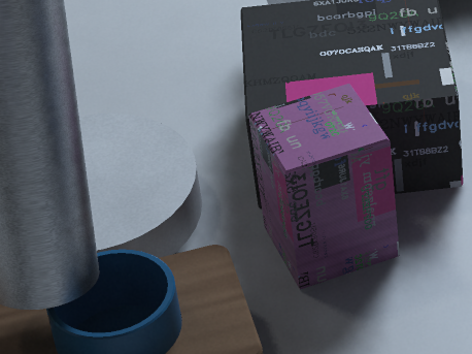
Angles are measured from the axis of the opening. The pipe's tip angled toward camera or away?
toward
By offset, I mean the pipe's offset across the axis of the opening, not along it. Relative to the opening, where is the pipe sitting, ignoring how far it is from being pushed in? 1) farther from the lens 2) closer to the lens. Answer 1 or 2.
1
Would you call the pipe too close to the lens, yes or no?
No
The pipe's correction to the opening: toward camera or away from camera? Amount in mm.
Toward camera, 7.5 mm.
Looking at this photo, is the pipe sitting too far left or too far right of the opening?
It's sitting too far left.
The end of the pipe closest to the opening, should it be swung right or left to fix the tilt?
It should be swung right.
